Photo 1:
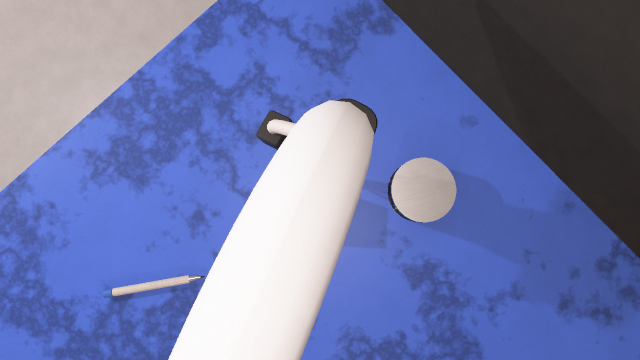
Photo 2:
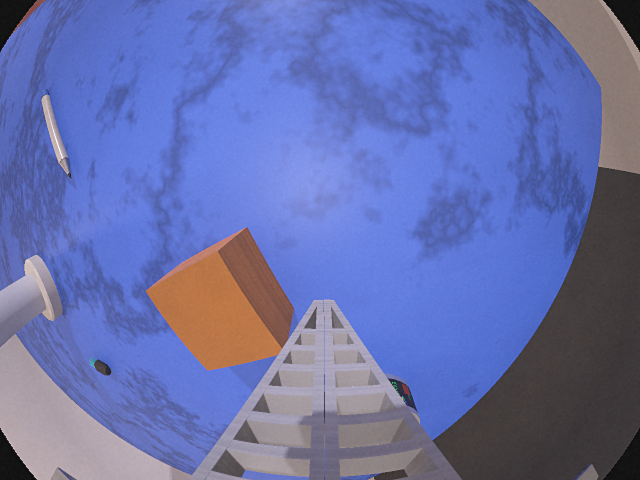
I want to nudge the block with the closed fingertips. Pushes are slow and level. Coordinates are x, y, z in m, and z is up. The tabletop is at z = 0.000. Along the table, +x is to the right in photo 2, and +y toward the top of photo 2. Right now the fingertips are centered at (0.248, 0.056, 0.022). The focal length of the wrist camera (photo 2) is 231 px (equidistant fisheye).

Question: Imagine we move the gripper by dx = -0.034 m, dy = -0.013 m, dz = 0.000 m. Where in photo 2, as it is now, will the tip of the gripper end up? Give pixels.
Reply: (259, 327)

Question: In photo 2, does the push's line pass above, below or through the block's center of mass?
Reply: Below it

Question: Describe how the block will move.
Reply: It slides, and turns clockwise by about 25° (seen from above).

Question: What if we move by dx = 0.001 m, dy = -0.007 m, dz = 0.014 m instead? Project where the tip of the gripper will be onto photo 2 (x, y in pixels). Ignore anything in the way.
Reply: (326, 337)

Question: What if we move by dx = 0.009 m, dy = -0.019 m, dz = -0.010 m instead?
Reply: (339, 326)

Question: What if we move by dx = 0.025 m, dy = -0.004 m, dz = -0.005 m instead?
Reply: (370, 308)

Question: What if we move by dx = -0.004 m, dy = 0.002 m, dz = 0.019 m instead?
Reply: (313, 330)
